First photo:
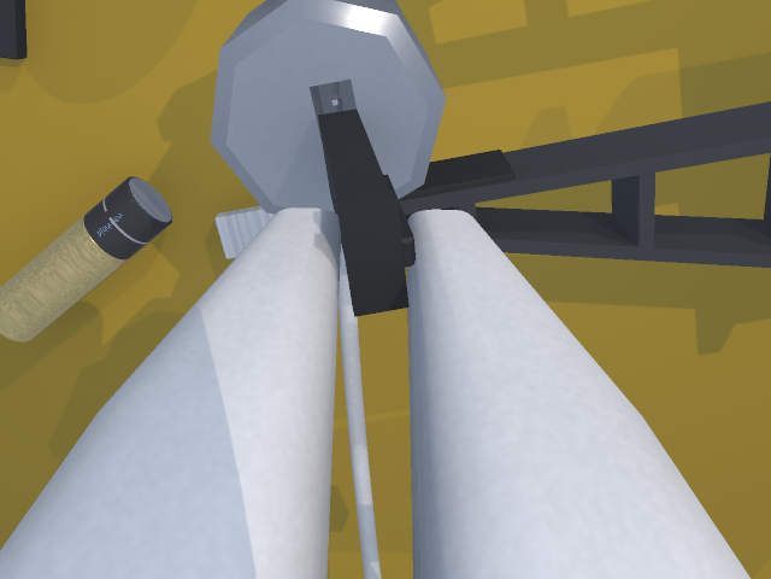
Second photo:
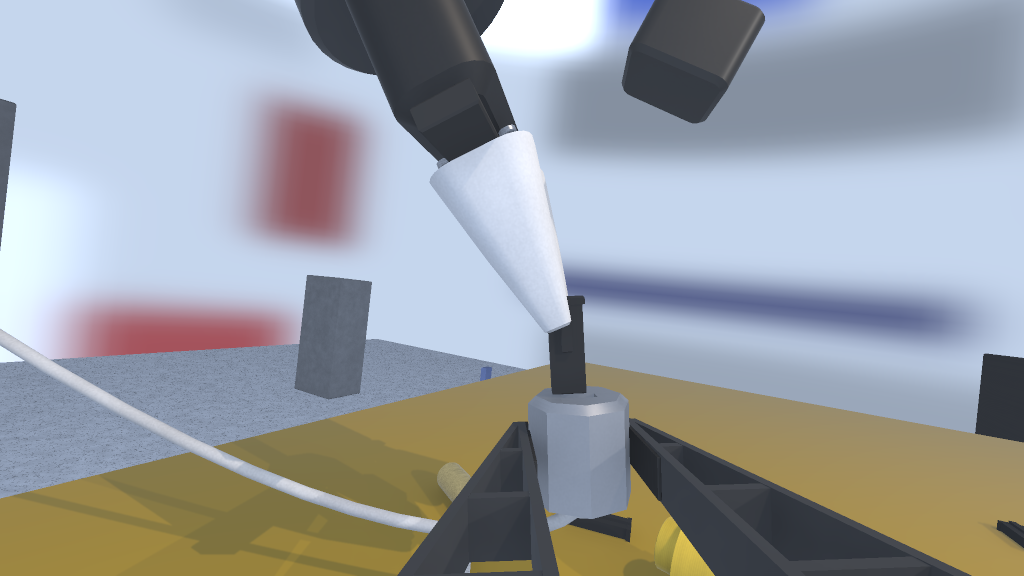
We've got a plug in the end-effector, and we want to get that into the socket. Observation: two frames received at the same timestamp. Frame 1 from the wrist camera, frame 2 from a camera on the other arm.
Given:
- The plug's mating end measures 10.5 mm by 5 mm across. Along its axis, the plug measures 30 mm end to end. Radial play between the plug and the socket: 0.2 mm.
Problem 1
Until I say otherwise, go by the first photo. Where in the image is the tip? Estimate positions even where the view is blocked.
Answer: x=342, y=150

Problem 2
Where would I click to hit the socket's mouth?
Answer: x=338, y=124

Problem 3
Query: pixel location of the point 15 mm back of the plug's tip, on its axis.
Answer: x=356, y=197

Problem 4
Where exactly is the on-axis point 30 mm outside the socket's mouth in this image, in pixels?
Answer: x=334, y=220

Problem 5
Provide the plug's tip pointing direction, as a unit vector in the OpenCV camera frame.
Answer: [-0.15, -0.51, 0.84]

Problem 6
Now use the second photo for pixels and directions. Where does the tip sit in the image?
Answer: x=568, y=391

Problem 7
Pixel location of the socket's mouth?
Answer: x=578, y=395

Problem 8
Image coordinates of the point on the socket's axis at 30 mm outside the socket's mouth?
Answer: x=576, y=299

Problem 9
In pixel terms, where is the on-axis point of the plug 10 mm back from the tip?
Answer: x=567, y=360

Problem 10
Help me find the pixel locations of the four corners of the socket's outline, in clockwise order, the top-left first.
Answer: x=560, y=394, x=593, y=393, x=597, y=397, x=562, y=398

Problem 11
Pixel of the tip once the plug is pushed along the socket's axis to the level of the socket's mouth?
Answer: x=568, y=395

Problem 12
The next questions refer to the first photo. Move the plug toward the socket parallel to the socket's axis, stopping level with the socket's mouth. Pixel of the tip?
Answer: x=342, y=147

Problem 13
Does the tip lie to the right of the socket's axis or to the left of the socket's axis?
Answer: right

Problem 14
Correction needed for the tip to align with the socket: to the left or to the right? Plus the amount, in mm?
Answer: 0.6 mm left

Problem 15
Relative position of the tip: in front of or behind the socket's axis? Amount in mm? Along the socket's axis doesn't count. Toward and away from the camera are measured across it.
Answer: 3.0 mm behind

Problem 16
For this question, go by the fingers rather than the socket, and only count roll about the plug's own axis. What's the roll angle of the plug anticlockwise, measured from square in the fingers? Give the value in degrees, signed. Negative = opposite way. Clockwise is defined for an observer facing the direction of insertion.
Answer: 7

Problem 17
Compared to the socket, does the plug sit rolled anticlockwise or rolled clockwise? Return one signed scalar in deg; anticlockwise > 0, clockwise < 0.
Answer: -4

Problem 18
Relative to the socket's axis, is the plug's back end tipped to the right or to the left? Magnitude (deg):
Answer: 6 degrees right

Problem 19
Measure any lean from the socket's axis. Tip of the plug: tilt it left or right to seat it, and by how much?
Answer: Right by 6°
